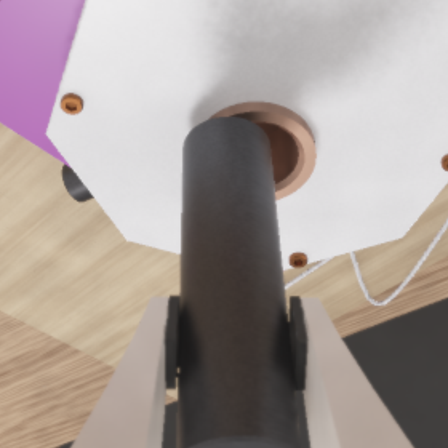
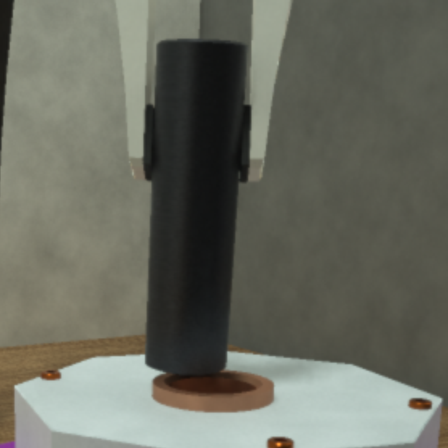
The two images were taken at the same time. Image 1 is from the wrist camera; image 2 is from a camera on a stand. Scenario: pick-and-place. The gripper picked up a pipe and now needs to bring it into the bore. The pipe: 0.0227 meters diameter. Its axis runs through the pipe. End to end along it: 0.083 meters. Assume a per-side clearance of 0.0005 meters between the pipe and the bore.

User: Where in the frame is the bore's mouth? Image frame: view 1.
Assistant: (255, 160)

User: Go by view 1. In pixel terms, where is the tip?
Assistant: (226, 149)

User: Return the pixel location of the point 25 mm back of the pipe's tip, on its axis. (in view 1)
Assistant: (229, 223)

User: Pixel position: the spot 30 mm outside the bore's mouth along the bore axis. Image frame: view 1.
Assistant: (259, 243)

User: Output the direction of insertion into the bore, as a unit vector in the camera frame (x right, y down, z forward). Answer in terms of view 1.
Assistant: [0.00, -0.67, 0.74]

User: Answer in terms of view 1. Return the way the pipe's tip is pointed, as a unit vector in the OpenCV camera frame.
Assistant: [-0.03, -0.71, 0.70]

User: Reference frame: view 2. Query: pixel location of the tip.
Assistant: (185, 363)

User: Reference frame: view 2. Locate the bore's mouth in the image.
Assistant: (212, 382)

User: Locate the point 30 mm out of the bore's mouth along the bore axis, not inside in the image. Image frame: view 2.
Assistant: (217, 270)

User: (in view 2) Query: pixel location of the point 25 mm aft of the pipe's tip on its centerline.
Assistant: (190, 273)

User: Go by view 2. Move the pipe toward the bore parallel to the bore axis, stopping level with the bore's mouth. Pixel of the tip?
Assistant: (185, 375)

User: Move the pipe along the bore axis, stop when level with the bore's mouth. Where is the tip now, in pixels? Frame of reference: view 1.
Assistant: (226, 141)

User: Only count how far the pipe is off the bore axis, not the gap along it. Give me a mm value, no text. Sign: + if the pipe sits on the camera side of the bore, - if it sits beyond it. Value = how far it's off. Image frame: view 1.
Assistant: 7.0

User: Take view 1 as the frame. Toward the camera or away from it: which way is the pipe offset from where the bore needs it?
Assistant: Toward

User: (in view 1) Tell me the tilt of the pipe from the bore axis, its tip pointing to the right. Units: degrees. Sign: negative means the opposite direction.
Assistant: -1

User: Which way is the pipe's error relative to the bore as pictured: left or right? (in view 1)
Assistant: Left

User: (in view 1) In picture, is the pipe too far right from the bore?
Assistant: No

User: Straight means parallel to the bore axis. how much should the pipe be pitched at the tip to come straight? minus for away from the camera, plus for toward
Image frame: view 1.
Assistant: -3°

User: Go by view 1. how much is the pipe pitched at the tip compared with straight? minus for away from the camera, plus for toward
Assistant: +3°

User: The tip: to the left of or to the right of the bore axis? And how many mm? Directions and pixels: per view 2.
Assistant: 7.6 mm left
